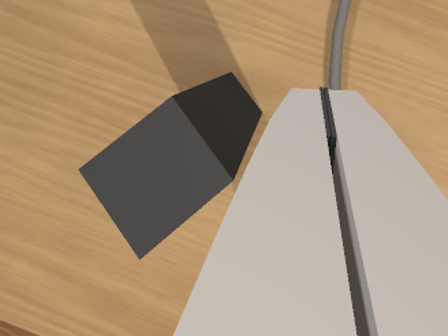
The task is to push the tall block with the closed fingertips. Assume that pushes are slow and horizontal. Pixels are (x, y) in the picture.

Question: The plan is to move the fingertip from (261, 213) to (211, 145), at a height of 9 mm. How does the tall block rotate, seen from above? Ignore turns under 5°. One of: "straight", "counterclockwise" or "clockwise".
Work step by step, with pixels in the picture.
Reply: In the picture, it goes mostly up.
The center of mass is at (202, 131). Projected to the push's height, it's at (220, 113).
The push's line passes left of the center of mass.
Pushing up, left of the center of mass, turns it clockwise.
Answer: clockwise
